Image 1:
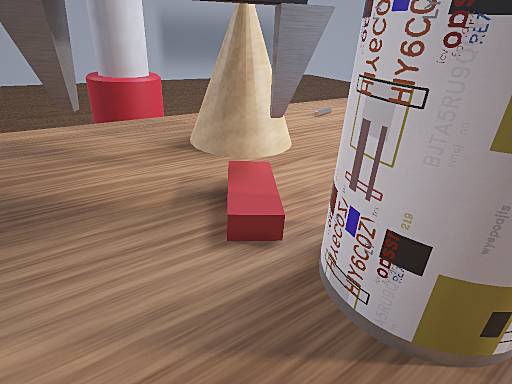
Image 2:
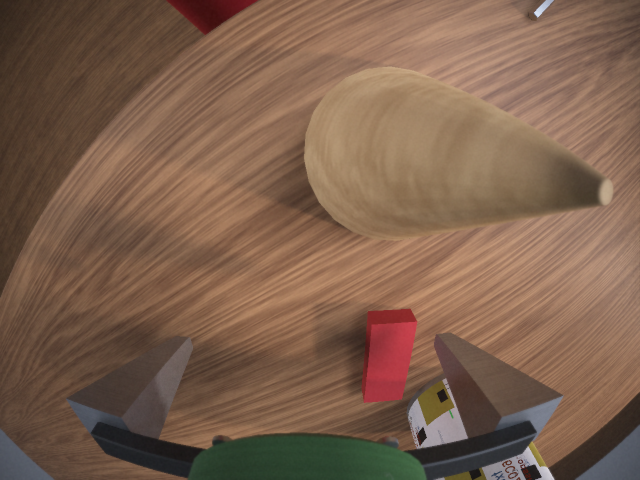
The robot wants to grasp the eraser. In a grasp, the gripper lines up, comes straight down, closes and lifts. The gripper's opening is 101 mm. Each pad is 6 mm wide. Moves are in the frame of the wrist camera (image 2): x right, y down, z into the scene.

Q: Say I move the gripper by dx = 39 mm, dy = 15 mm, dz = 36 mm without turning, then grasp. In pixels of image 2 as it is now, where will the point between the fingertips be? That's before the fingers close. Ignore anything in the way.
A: (387, 347)

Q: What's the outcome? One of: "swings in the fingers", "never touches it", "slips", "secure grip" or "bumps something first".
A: secure grip
